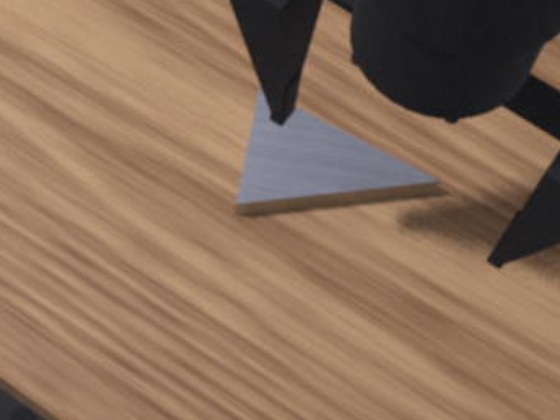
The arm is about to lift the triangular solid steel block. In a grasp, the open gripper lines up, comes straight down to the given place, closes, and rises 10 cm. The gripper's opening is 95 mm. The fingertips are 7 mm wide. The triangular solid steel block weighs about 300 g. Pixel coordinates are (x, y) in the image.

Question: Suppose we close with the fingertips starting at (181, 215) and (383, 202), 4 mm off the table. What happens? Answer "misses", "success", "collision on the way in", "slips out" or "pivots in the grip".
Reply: collision on the way in
